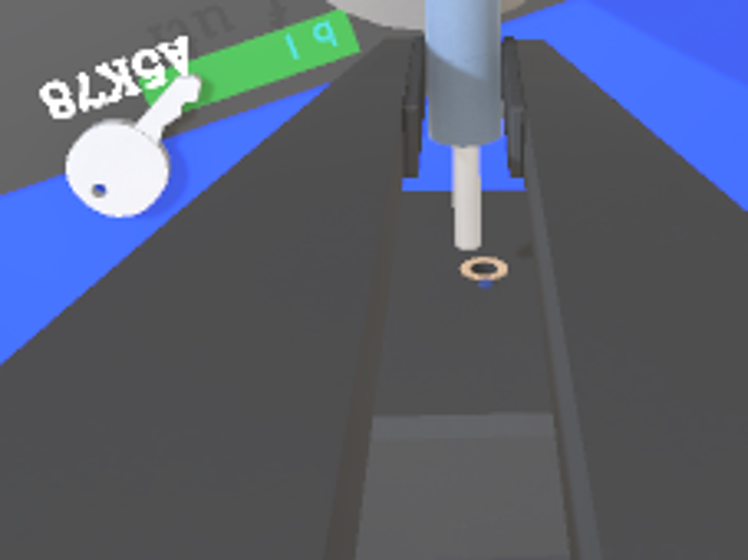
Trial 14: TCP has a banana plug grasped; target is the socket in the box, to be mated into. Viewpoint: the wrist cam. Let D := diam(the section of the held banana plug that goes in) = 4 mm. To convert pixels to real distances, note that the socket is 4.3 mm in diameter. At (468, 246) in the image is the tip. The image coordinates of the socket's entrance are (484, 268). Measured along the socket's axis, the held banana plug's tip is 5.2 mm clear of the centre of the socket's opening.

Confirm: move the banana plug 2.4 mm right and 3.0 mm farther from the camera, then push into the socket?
Yes. It's already straight, so go ahead.
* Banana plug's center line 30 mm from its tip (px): (463, 54)
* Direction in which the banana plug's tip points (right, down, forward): [0.02, 0.97, 0.26]
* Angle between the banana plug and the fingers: 90 deg
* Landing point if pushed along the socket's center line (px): (468, 278)
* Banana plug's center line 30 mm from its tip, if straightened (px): (469, 54)
